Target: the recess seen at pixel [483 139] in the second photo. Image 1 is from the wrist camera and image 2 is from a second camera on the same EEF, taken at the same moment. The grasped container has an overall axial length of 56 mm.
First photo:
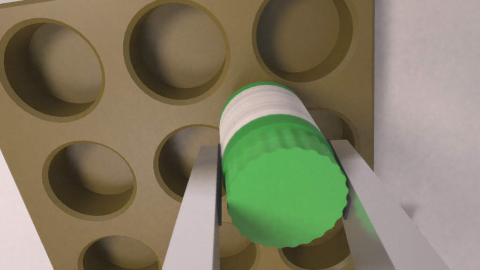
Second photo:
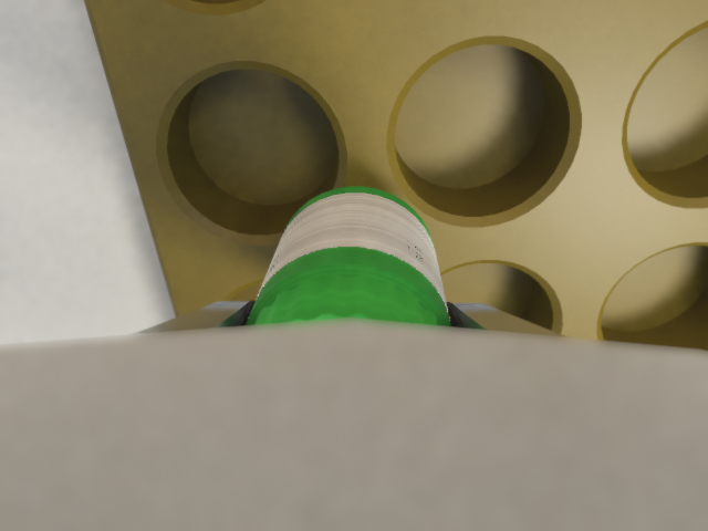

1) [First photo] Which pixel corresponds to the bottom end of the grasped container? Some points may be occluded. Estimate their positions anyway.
(262, 121)
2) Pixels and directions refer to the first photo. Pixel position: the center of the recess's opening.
(200, 167)
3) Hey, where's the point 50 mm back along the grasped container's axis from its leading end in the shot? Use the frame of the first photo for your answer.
(283, 188)
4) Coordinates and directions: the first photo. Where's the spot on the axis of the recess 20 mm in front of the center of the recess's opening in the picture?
(197, 190)
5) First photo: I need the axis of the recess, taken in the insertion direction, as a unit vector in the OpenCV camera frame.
[-0.03, -0.39, 0.92]
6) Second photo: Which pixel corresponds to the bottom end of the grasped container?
(357, 257)
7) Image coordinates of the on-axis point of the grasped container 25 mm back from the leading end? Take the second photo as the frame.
(352, 310)
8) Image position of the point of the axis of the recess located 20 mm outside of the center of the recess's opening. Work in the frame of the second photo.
(503, 167)
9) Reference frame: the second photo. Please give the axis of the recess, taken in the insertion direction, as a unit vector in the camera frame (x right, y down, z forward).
[0.00, -0.47, 0.88]
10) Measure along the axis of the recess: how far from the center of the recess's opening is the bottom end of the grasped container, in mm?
9.8 mm
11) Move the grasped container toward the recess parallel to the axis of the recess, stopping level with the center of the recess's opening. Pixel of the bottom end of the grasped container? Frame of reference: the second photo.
(356, 239)
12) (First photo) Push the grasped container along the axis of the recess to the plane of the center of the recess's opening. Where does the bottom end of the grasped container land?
(260, 113)
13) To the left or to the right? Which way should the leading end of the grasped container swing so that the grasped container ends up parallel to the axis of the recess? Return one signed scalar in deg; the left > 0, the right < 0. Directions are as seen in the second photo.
1
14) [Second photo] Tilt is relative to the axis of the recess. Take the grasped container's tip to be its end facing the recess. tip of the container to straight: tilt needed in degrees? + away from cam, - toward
-4°
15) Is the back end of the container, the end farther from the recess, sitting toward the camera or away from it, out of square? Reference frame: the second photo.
Toward the camera
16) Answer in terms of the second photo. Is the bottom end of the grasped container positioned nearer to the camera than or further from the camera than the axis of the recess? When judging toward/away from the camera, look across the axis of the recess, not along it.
further
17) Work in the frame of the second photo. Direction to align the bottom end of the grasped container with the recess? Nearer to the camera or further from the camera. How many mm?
nearer, 15.8 mm
